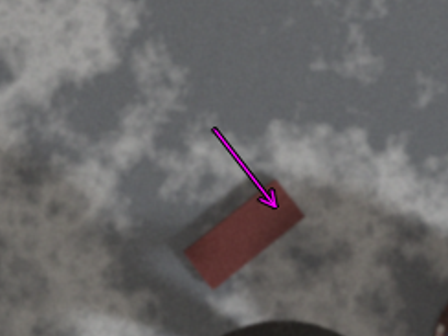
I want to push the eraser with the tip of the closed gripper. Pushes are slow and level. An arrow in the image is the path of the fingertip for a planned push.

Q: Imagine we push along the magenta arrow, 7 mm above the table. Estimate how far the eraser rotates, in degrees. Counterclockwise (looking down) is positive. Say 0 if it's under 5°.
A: -23
